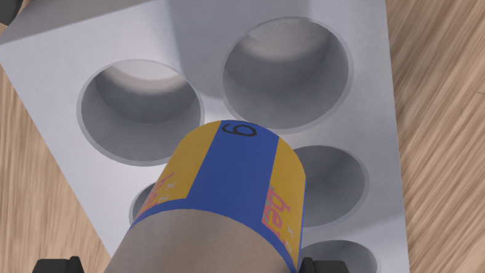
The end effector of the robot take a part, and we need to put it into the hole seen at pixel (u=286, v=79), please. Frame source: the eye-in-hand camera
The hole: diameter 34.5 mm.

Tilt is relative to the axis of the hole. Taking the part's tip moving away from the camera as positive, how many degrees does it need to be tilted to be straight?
-10°
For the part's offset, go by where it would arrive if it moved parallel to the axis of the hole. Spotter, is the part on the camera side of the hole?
No
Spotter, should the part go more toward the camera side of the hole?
Yes
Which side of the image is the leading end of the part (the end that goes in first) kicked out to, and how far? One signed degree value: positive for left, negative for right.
-13°
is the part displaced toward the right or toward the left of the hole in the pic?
toward the left
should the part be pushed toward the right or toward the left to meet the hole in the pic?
toward the right
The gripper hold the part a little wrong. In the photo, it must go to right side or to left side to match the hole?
Right side
